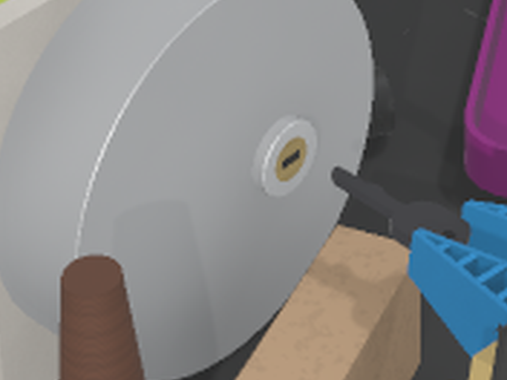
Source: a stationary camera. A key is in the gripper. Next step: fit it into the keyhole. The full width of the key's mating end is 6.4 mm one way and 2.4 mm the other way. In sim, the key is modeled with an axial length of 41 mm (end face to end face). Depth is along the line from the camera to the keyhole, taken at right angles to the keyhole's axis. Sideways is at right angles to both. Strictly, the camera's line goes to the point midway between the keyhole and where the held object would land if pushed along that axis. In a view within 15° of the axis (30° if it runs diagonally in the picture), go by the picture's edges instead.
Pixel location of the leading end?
[334, 171]

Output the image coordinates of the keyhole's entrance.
[291, 159]

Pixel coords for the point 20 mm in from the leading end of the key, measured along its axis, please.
[394, 207]

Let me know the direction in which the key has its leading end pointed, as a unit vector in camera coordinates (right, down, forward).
[-0.77, -0.35, 0.53]

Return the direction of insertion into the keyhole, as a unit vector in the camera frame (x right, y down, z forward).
[-0.78, -0.27, 0.56]

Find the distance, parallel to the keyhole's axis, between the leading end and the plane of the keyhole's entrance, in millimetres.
14.7 mm

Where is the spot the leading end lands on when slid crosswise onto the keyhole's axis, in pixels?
[334, 181]

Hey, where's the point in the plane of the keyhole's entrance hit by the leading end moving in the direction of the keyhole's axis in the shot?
[290, 149]

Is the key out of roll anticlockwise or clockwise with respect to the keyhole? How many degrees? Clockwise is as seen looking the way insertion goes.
Hard to tell from this view: somewhere between 40 degrees clockwise and 12 degrees anticlockwise. A closer look or another angle would help.

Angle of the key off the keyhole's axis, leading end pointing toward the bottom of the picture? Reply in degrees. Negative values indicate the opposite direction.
-4

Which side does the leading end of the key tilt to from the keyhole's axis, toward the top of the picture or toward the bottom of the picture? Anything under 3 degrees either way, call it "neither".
up
